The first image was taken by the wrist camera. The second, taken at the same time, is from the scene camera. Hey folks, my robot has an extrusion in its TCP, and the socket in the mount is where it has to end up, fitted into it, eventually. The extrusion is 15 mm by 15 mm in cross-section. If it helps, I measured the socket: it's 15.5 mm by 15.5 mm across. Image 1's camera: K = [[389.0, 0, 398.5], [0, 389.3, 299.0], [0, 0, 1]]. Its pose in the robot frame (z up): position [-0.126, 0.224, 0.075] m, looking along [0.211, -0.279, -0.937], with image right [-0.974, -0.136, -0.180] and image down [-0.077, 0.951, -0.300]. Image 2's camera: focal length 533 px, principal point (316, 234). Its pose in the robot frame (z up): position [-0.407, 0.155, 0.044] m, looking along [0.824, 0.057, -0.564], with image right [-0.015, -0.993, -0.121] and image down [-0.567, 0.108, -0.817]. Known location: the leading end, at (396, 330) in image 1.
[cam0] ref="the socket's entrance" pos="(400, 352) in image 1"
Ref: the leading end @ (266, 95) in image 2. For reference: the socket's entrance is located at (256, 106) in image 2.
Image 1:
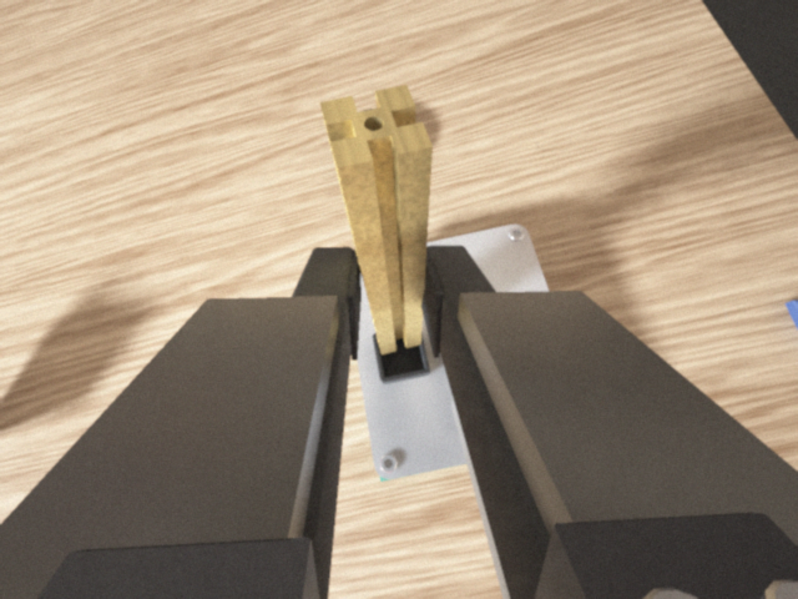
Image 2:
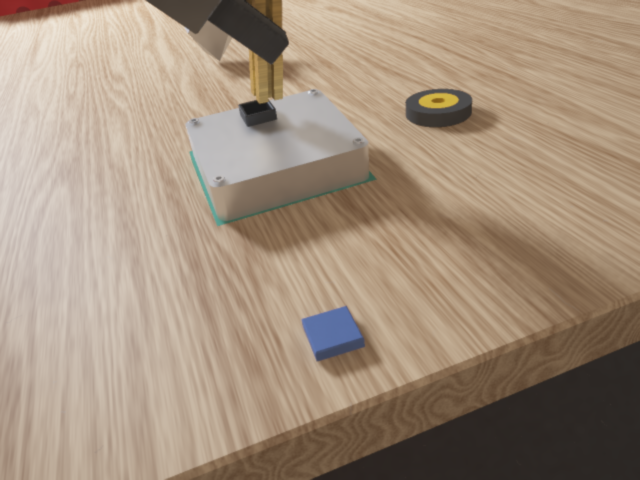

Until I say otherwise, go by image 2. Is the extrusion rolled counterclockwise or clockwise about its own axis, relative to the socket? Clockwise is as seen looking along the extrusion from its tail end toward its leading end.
Counterclockwise

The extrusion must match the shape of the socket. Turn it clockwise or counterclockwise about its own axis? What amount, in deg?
Clockwise, 4°

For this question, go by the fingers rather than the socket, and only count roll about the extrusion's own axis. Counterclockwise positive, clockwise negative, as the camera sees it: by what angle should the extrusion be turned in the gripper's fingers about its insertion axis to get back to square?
-12°

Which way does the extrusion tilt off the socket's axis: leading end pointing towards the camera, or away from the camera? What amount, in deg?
Away, 3°

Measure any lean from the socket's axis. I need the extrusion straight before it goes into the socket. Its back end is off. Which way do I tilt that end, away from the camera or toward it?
Away from the camera.

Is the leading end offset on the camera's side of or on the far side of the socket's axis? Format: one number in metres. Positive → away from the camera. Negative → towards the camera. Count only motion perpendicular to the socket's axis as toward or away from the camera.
+0.0013

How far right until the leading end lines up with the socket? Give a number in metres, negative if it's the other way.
-0.0072

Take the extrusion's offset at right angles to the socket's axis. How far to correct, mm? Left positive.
7.2 mm

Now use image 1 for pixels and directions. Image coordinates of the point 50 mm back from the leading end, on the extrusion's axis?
(388, 262)

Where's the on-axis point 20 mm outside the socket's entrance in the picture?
(395, 340)

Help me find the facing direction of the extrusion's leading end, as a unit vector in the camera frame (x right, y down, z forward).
[0.03, 0.43, 0.90]

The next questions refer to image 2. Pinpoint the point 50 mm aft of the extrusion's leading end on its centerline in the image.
(264, 10)

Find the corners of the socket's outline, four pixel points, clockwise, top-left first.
(241, 104), (265, 98), (272, 108), (247, 114)

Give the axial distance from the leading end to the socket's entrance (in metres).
0.0054 m

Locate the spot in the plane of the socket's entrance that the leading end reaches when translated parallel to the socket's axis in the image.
(268, 103)

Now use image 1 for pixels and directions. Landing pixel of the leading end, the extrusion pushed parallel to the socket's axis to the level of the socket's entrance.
(397, 334)
